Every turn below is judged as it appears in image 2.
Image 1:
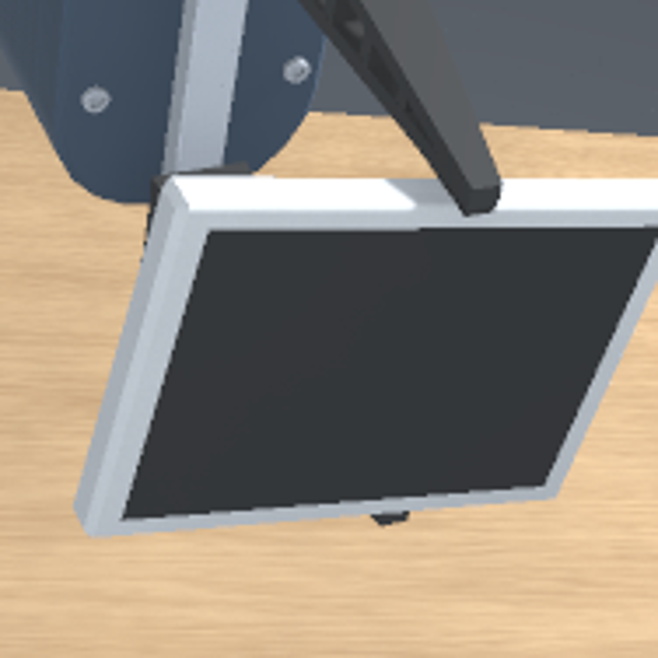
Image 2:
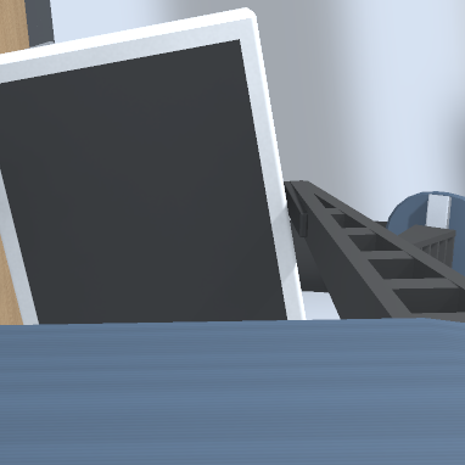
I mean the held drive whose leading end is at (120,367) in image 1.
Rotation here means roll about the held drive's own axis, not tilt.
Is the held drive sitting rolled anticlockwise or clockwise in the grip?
Clockwise
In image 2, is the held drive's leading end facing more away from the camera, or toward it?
Away
